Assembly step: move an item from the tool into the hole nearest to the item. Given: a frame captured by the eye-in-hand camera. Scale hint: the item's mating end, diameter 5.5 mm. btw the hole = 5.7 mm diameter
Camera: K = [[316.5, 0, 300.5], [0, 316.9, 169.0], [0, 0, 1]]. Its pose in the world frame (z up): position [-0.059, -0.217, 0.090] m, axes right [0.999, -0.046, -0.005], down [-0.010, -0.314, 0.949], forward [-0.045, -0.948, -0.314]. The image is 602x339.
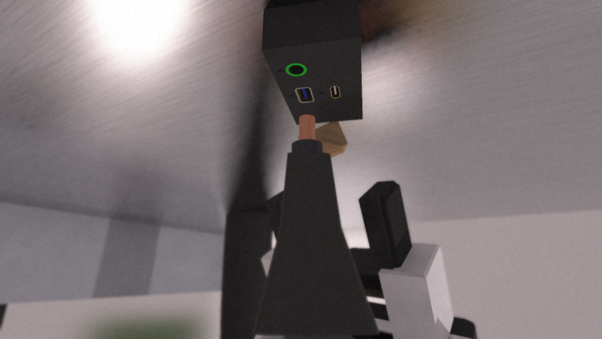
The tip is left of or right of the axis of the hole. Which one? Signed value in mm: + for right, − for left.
4
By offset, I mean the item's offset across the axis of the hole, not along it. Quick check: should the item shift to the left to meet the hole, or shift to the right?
It should shift to the left.
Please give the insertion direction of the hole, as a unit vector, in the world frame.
[0.00, 0.00, -1.00]
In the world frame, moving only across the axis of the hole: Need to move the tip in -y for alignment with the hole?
Yes
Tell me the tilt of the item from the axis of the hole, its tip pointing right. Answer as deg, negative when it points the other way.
0
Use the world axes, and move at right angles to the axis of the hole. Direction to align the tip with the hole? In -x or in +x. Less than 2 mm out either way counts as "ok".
-x
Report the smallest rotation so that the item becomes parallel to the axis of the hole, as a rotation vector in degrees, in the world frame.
[0, 0, 0]
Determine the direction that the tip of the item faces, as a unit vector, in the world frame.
[0.00, 0.00, -1.00]
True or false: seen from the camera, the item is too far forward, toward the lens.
True
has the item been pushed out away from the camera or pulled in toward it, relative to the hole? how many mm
pulled in toward the camera, 2 mm
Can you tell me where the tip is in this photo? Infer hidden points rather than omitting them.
[307, 116]
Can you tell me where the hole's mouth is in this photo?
[296, 69]
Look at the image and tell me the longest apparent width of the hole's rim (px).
15
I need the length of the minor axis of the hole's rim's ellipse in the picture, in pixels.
9
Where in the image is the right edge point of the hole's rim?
[303, 69]
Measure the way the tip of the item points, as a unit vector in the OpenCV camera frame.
[0.01, -0.95, 0.31]
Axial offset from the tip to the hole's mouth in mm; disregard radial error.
20 mm
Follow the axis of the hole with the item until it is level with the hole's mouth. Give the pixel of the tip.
[307, 66]
